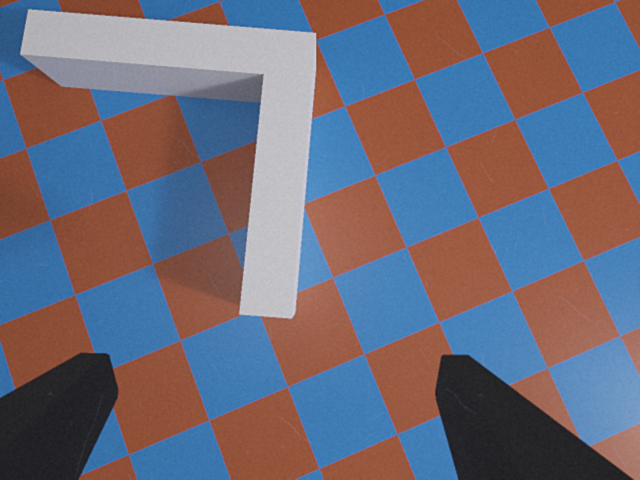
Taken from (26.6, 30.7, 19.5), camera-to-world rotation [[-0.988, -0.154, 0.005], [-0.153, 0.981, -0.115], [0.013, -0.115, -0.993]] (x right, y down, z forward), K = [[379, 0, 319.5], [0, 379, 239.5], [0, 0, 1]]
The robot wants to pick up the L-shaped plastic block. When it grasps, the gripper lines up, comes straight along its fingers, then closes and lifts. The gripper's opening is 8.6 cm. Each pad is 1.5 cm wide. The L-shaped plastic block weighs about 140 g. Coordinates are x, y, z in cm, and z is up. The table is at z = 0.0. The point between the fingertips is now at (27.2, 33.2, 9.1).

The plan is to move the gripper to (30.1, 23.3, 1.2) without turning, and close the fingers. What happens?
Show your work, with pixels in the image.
Open fingertips: (183, 125) and (354, 127)
Their height above the table: 1.2 cm
Way in: clear.
The fingers overlap it by 2.4 cm from their tips.
Width at the pads: 2.4 cm
Once gripped, the pads press on it head-on.
Weight: about 140 g
Center of mass: (224, 121)
The pads can hold that.
Answer: It's held firmly, and lifts cleanly.
